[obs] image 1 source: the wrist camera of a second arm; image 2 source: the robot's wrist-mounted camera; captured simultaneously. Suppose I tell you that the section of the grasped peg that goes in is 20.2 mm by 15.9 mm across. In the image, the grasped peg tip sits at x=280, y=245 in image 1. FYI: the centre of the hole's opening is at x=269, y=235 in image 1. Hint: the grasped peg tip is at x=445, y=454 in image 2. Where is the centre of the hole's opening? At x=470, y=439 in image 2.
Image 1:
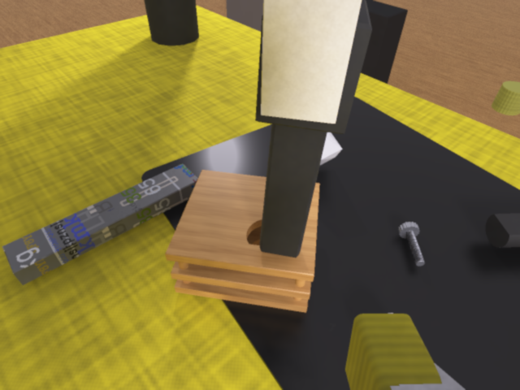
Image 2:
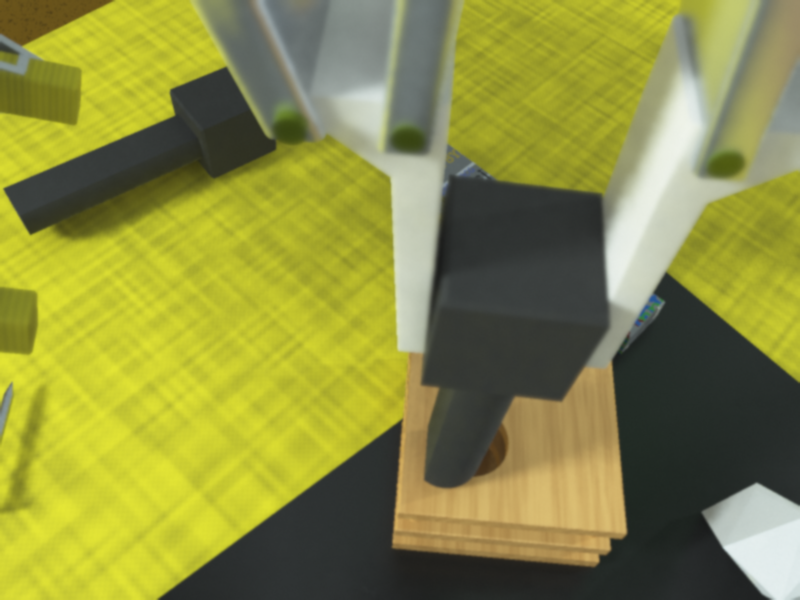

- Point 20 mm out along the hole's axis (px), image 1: x=270, y=208
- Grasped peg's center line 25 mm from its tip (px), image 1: x=286, y=209
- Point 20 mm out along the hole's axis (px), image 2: x=479, y=410
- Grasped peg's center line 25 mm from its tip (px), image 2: x=457, y=422
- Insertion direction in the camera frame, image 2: [-0.05, 0.56, 0.83]
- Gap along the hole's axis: 2.5 mm
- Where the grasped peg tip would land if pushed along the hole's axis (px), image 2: x=444, y=457
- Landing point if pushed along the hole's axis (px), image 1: x=279, y=248
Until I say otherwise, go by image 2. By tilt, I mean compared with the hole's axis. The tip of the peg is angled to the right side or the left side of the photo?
It is angled to the left side.
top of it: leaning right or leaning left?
right
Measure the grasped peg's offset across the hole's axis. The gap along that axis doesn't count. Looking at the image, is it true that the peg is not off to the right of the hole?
Yes
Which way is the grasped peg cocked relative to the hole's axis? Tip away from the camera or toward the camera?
Away
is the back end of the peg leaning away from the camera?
no
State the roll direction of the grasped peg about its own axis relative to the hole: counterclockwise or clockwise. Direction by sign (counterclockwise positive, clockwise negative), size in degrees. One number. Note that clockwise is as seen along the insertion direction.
-1
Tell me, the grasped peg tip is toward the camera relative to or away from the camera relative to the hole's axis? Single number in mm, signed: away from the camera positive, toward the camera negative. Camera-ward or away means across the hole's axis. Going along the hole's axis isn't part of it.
-8.0
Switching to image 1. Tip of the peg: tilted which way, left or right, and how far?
3° to the left
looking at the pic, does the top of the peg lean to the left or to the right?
right
